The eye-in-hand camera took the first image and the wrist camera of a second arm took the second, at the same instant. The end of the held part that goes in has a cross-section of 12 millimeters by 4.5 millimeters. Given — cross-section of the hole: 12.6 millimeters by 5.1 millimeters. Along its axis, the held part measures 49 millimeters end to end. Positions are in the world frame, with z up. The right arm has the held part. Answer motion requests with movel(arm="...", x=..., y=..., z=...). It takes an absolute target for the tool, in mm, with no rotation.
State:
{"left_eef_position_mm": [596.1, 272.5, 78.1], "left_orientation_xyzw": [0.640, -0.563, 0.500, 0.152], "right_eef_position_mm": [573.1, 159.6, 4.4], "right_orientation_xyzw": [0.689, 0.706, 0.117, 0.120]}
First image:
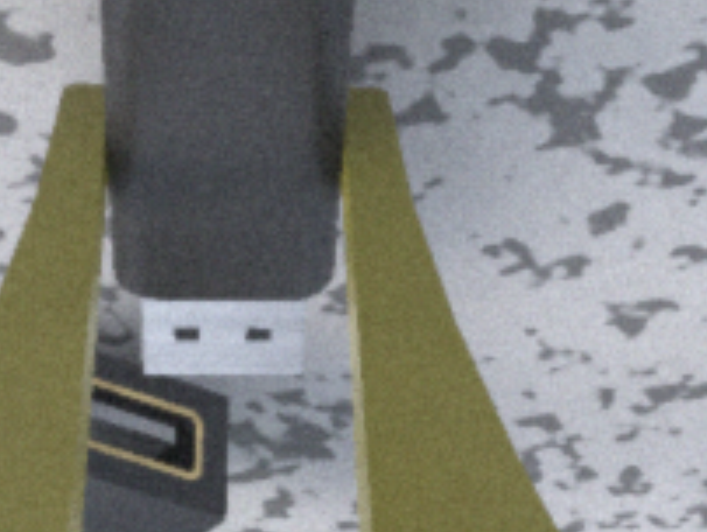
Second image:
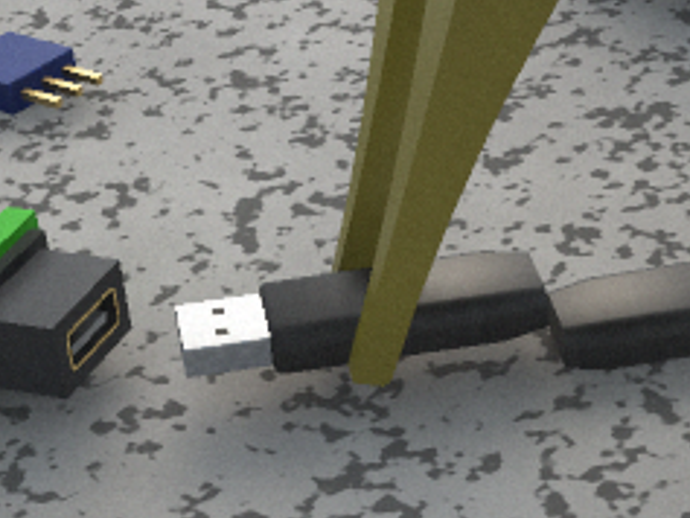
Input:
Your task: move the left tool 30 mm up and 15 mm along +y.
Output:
movel(arm="left", x=596.1, y=287.5, z=108.1)
